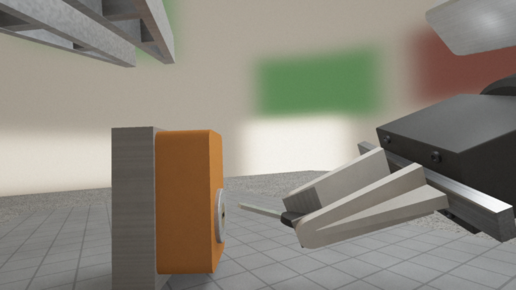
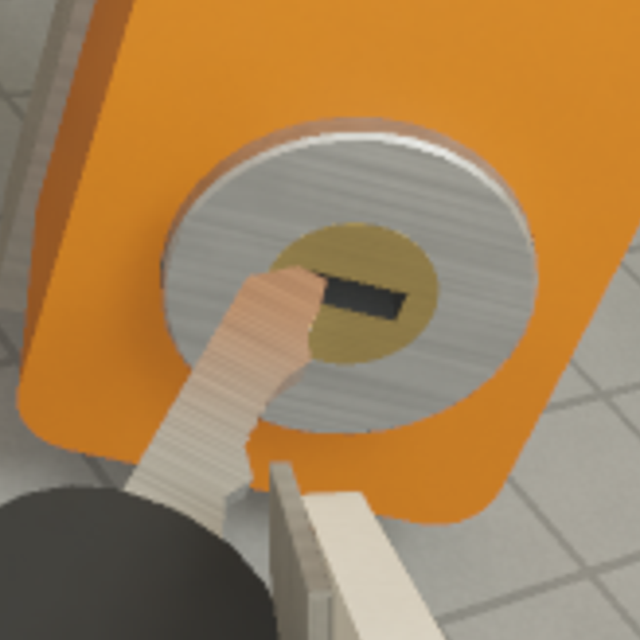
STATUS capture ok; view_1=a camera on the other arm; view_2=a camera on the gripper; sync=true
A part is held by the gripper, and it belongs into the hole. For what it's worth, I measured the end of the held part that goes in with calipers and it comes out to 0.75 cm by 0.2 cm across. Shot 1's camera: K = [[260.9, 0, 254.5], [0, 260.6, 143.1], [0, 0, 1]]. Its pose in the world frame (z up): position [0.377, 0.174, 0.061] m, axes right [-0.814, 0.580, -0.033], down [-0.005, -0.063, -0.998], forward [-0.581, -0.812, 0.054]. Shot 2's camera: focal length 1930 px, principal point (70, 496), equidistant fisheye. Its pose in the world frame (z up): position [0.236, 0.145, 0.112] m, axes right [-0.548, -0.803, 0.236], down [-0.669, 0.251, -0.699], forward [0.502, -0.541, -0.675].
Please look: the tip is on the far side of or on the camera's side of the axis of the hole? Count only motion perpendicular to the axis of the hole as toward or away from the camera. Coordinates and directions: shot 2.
camera's side

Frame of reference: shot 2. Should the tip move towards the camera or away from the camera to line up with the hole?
away

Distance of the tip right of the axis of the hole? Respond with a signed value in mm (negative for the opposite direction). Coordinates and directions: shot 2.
-3.0

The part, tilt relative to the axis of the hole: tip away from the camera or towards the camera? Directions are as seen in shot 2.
towards

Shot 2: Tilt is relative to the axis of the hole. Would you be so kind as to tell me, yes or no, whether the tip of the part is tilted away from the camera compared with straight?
No

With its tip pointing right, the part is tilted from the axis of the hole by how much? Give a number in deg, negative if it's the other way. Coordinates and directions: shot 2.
+23

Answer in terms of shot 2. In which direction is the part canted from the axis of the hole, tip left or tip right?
right

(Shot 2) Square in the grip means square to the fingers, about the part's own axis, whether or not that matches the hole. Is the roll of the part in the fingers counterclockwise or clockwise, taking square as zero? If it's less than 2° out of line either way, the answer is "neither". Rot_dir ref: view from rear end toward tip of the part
clockwise
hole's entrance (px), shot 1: (223, 215)
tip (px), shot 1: (238, 204)
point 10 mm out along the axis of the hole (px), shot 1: (241, 214)
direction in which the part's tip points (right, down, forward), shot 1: [-0.91, -0.15, 0.38]
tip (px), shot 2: (307, 282)
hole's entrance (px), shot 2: (350, 295)
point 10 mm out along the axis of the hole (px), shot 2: (360, 380)
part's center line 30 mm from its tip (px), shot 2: (133, 599)
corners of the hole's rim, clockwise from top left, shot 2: (304, 268), (407, 293), (395, 321), (293, 297)
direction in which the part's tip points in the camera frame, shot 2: [0.42, -0.70, 0.58]
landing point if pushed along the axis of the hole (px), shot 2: (301, 206)
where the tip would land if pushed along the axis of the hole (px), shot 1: (221, 204)
